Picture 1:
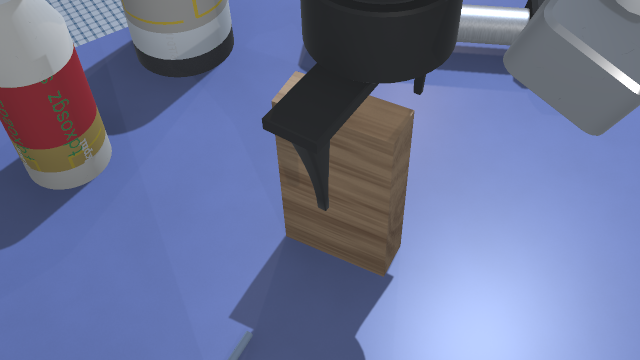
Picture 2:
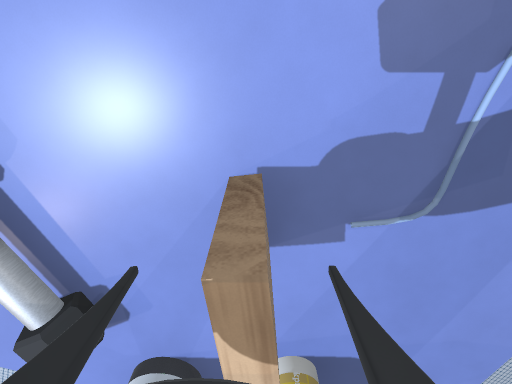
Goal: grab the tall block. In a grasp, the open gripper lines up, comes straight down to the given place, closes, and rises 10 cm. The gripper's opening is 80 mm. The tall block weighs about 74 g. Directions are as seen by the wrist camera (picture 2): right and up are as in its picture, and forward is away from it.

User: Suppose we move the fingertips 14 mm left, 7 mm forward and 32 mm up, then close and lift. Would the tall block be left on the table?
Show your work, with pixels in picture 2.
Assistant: Open fingertips: (114, 193) and (293, 192)
Their height above the table: 57 mm
Way in: clear.
Between the pads: nothing. They close 8 mm to the side of it.
Answer: Yes

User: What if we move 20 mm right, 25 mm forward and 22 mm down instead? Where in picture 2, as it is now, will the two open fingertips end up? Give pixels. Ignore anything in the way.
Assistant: (198, 297) and (354, 296)

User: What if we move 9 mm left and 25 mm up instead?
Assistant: (115, 209) and (305, 208)

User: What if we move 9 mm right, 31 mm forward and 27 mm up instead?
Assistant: (180, 202) and (329, 201)

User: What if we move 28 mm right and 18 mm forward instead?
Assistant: (212, 259) and (377, 258)

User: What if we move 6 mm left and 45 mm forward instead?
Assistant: (160, 247) and (296, 246)

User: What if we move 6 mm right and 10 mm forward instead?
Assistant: (160, 263) and (335, 262)

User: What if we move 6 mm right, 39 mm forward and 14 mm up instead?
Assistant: (180, 224) and (321, 223)
